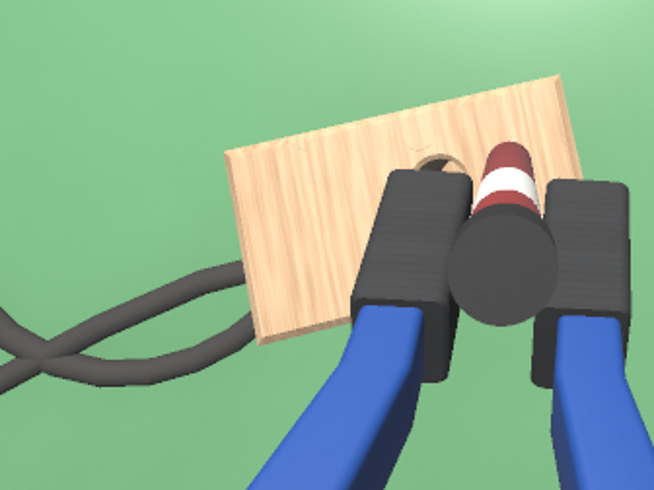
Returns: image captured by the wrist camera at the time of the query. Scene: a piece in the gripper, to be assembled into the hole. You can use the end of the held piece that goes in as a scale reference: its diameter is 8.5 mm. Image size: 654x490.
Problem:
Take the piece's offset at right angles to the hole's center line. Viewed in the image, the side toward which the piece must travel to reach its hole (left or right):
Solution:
Left
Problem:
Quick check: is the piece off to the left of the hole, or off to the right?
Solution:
It's off to the right.
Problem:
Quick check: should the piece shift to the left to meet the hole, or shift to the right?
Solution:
It should shift to the left.
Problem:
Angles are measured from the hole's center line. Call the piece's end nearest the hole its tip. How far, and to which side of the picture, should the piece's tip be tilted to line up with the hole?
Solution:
3° to the right
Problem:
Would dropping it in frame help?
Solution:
Yes
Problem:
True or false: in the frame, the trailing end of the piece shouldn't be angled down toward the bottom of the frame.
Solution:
True
